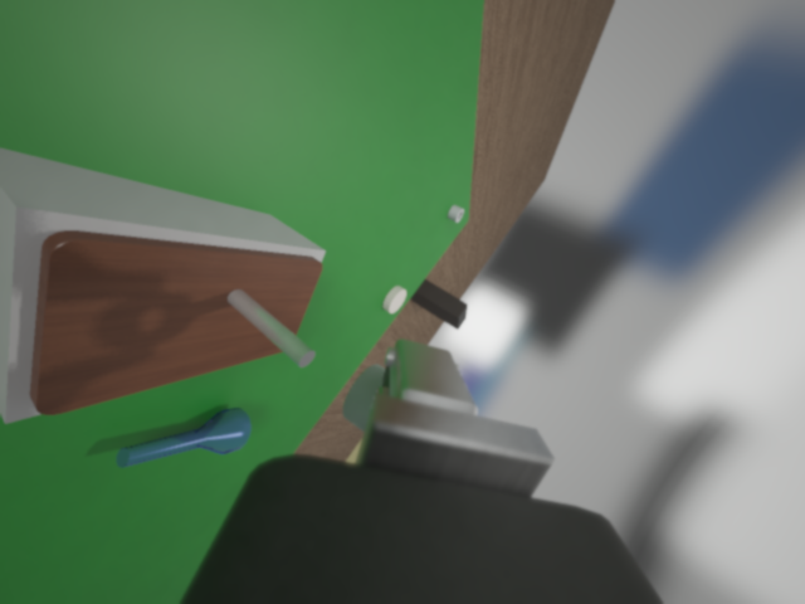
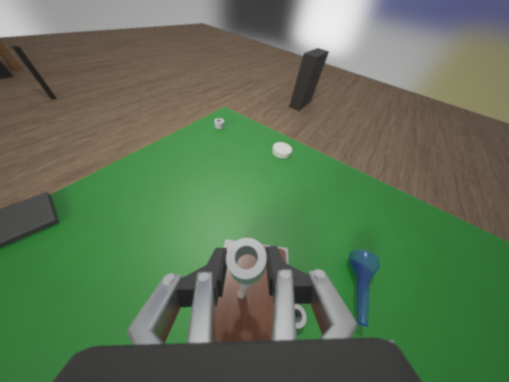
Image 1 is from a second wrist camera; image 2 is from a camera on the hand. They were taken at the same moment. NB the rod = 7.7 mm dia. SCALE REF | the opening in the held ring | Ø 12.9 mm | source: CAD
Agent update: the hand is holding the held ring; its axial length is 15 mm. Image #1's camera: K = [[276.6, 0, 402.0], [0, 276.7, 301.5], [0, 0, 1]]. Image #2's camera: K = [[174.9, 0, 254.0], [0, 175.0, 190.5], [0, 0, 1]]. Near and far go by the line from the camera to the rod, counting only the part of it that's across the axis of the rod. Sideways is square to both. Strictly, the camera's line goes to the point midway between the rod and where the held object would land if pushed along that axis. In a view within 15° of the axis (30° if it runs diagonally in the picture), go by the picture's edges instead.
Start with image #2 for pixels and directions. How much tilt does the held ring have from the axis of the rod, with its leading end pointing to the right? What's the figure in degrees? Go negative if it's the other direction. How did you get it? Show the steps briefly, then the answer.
Leading end at [247, 265]
10 mm back along its center line: [246, 259]
If it were straight, that would be at [249, 259]
The difference has a component of 2.4 px to the left
At about 1.75 px/mm, that's 2.4 / 1.75 = 1.4 mm
Its rear end leans asin(1.4 / 10) = 8° that way, so its leading end points to the right
Final answer: +8
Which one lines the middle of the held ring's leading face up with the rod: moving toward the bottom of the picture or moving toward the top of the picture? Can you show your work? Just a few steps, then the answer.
Leading end at [247, 265], rod at [246, 282]
Gap along the axis ≈ 24.7 mm
Pushed straight on, it lands at [244, 275]
Its miss has a component of 7.0 px toward the top of the picture
Scale that way ≈ 1.53 px/mm
Offset = 7.0 / 1.53 = 4.6 mm
Final answer: down
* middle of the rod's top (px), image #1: [307, 359]
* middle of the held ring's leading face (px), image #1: [362, 390]
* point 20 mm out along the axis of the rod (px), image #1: [344, 391]
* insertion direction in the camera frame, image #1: [-0.79, -0.51, 0.35]
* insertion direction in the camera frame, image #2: [-0.13, 0.62, 0.77]
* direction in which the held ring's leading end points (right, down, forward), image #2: [0.01, 0.62, 0.78]
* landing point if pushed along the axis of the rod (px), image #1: [317, 352]
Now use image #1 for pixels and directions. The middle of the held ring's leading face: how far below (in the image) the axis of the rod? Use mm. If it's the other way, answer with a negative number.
-4.4
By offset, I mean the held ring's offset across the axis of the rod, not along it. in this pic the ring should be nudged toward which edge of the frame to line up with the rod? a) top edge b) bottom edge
b
